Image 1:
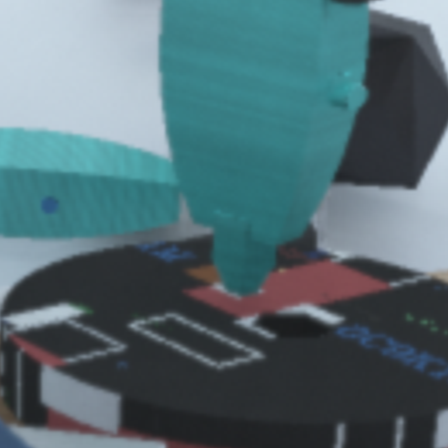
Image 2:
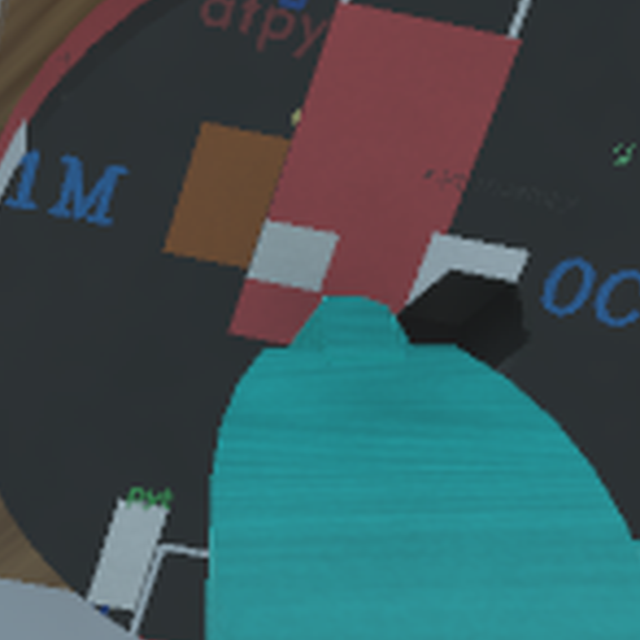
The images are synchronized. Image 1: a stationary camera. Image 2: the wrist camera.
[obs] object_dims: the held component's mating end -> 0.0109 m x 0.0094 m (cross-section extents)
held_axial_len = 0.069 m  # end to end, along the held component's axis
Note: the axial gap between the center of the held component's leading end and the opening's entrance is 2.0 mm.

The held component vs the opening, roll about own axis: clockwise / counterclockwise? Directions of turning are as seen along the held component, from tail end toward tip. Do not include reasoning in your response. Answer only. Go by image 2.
Counterclockwise
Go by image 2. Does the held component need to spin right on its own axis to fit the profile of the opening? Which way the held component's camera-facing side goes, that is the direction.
Yes
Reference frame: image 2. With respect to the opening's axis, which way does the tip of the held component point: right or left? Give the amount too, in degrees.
0°
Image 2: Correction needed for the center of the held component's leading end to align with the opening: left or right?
Right
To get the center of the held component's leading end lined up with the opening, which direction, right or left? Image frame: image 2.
Right
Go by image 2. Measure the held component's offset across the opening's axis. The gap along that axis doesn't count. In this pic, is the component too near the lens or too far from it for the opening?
Too near
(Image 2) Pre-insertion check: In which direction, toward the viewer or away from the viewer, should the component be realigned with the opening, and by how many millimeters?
Away from the viewer, 5.8 mm
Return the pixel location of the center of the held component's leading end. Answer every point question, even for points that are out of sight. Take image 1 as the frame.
[242, 290]
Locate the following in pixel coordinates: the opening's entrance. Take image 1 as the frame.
[292, 324]
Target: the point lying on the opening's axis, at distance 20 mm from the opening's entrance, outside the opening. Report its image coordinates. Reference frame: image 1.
[304, 195]
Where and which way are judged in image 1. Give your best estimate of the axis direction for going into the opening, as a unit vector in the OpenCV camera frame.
[-0.08, 0.94, 0.33]
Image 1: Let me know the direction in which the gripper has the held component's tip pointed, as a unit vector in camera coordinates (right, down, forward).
[-0.08, 0.94, 0.33]
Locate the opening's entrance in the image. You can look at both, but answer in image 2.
[465, 331]
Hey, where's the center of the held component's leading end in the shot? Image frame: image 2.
[340, 320]
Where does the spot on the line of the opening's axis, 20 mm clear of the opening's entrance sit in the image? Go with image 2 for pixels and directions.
[513, 473]
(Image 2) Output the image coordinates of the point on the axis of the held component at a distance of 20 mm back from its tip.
[375, 463]
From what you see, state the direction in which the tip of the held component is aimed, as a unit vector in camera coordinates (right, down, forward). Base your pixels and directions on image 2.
[0.01, -0.52, 0.85]
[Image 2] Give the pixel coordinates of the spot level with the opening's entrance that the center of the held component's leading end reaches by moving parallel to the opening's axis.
[337, 307]
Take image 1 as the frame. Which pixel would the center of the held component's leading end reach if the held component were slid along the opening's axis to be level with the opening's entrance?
[240, 302]
